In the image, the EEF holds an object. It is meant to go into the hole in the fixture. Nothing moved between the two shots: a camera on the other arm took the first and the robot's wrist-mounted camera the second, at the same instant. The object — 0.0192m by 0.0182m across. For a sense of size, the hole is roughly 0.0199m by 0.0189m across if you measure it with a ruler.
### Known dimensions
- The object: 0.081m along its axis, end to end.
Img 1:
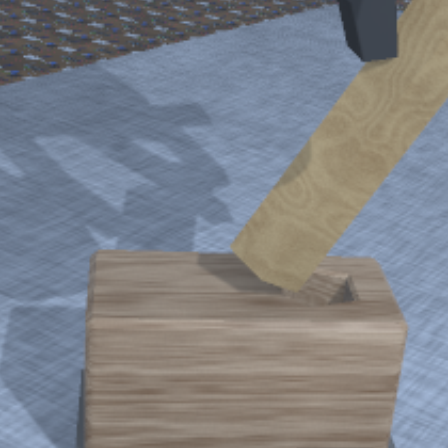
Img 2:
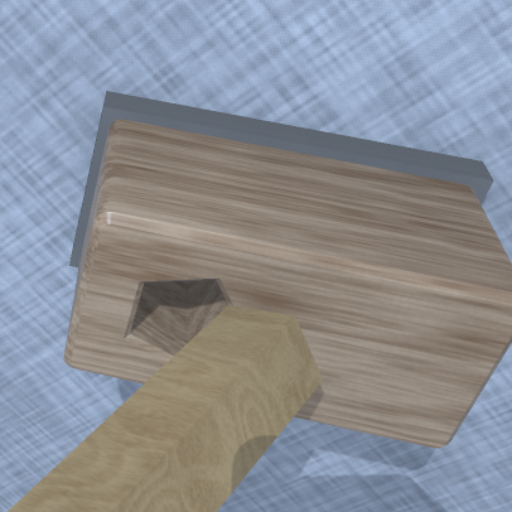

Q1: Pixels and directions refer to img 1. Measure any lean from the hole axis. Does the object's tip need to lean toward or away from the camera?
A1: It needs to lean away from the camera.
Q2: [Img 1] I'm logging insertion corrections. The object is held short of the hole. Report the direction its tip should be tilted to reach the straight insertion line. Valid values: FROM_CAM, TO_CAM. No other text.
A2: FROM_CAM
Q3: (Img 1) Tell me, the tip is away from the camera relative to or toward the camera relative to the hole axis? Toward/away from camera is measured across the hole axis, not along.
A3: toward
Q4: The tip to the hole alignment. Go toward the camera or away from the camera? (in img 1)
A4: away
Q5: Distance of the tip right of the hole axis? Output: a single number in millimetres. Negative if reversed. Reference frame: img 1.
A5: -13
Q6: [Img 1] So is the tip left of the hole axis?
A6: yes
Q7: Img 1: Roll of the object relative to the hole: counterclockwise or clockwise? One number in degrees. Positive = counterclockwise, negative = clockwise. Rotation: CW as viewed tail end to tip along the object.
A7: 6
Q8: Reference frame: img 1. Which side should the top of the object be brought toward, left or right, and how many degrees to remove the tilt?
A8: Left, 30°
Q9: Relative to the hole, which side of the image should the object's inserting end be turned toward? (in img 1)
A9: Right
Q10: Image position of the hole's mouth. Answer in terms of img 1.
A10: (317, 285)
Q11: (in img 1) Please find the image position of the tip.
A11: (264, 265)
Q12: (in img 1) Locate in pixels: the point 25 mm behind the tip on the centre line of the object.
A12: (326, 182)
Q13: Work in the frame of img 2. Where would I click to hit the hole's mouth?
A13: (183, 322)
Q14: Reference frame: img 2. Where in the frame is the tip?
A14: (266, 352)
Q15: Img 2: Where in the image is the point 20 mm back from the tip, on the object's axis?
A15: (208, 414)
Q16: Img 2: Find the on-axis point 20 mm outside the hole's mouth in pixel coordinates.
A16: (183, 401)
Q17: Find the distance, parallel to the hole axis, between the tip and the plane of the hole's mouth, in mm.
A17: 6 mm
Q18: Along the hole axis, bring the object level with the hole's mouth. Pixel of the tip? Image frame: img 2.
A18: (263, 329)
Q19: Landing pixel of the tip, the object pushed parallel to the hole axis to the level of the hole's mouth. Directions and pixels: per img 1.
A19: (262, 288)
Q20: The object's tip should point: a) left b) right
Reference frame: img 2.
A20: a
